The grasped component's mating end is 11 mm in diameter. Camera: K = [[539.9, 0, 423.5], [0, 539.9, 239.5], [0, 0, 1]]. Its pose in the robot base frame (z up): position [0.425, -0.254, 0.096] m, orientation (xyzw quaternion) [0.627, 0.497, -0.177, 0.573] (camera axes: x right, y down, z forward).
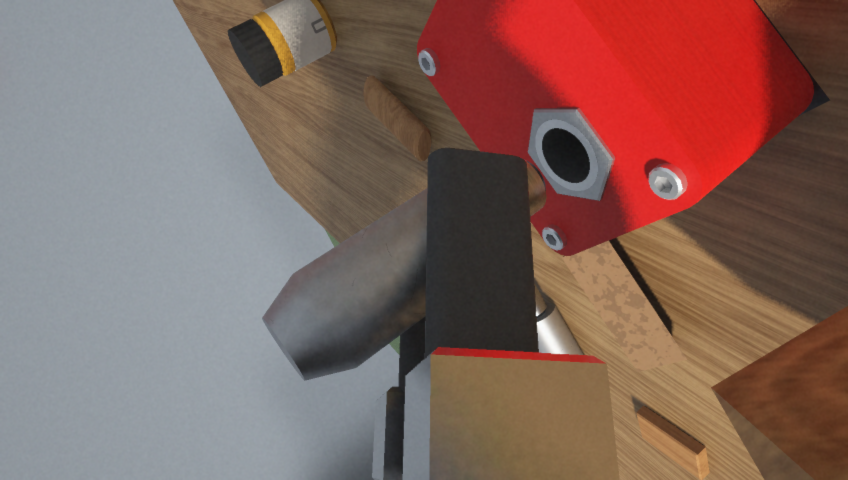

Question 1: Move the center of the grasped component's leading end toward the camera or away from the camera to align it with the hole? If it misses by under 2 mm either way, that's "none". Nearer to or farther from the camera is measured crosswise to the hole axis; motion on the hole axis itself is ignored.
away
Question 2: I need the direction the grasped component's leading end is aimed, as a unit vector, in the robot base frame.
[0.03, -0.08, -1.00]
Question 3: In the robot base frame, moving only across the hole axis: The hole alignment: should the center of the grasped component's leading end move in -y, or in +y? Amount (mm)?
-y, 2.2 mm
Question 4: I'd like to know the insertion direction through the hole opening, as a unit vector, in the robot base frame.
[0.04, -0.09, -1.00]
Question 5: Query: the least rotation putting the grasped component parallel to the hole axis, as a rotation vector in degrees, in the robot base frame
[-1, 0, 0]
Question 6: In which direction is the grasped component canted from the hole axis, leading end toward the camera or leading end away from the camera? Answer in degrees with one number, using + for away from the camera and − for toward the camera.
-1
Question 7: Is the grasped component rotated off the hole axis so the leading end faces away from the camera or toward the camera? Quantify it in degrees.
toward, 1°
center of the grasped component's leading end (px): (529, 179)
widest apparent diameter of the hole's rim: 61 px
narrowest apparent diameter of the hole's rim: 40 px
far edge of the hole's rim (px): (549, 166)
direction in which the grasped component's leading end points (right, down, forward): [0.77, -0.52, 0.36]
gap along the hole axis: 11.4 mm
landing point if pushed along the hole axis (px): (571, 149)
